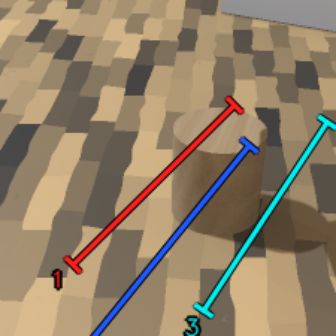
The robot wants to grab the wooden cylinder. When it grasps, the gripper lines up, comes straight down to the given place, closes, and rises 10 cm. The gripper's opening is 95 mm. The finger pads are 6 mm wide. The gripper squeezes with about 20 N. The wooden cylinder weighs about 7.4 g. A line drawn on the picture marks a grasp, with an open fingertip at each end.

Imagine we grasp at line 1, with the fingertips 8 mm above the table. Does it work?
No.
